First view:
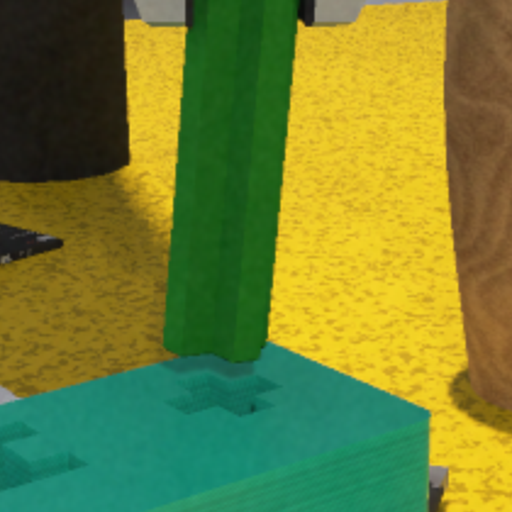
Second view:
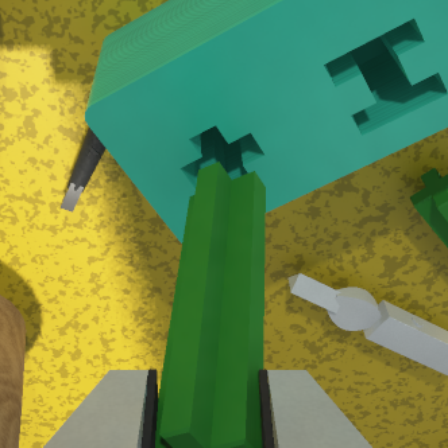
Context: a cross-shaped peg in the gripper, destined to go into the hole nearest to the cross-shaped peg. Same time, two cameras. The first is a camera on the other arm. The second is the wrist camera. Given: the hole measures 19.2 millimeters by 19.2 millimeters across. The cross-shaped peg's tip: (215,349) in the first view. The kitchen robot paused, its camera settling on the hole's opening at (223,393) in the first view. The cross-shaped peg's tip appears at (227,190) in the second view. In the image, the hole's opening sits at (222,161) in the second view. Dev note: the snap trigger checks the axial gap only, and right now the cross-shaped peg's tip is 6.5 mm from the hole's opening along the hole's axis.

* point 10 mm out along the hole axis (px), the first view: (221,336)
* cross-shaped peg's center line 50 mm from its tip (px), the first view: (241,38)
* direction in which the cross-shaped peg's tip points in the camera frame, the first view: [-0.08, 0.95, 0.29]
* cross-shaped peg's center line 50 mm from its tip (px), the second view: (211,377)
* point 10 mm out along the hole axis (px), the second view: (224,186)
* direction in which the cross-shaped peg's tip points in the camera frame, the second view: [0.08, -0.56, 0.82]
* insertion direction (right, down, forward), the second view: [-0.04, -0.50, 0.86]
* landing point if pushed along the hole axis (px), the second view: (225,174)
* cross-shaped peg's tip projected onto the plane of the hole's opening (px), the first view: (216,385)
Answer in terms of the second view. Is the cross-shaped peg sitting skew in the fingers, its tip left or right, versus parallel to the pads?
right
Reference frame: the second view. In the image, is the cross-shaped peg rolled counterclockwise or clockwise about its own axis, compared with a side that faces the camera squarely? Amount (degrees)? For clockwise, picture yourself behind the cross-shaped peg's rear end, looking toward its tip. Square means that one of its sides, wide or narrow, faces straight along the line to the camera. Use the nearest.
counterclockwise, 33°
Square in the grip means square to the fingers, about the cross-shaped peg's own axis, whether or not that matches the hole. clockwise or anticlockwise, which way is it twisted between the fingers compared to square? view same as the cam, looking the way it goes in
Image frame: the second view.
anticlockwise
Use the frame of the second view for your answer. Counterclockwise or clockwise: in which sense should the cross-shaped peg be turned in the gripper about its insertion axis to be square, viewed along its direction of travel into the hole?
Clockwise
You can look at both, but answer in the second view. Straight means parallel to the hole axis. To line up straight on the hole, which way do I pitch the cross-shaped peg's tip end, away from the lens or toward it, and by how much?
Away from the lens, 3°
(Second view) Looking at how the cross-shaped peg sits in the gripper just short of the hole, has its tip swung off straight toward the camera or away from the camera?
Its tip has swung 3° toward the camera.
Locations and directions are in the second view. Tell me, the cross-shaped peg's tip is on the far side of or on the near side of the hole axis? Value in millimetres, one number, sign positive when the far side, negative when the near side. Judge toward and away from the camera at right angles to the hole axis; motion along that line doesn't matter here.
3.9
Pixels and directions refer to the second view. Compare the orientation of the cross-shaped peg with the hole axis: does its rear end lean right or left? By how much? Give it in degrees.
left, 7°
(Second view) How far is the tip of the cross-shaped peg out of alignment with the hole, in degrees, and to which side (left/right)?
7 degrees, right
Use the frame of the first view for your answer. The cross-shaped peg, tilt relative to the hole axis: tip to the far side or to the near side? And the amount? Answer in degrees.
near side, 5°
